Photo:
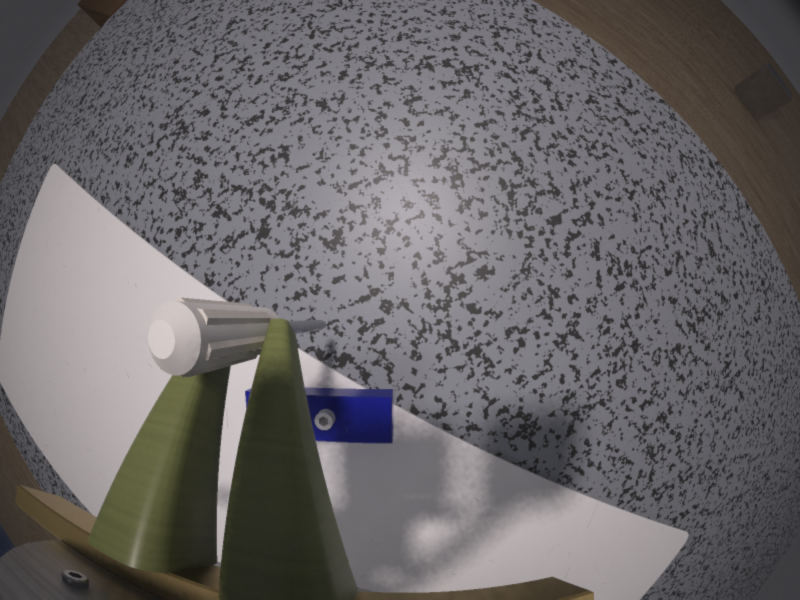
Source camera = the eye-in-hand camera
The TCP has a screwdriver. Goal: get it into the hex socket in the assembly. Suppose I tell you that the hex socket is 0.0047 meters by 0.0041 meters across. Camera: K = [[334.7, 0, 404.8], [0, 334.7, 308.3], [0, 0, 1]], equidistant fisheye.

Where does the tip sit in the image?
(321,324)
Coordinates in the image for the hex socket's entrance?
(323,421)
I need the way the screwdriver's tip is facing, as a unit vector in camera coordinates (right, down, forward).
[0.00, 0.02, 1.00]
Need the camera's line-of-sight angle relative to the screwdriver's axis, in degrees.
14
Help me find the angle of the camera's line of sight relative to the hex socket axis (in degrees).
23
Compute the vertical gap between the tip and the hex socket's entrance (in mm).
0.1
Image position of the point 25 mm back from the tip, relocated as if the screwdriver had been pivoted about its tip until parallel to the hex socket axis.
(304,326)
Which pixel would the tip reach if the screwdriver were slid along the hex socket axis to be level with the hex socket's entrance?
(321,324)
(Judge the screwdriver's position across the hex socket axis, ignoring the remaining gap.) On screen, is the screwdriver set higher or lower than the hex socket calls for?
higher
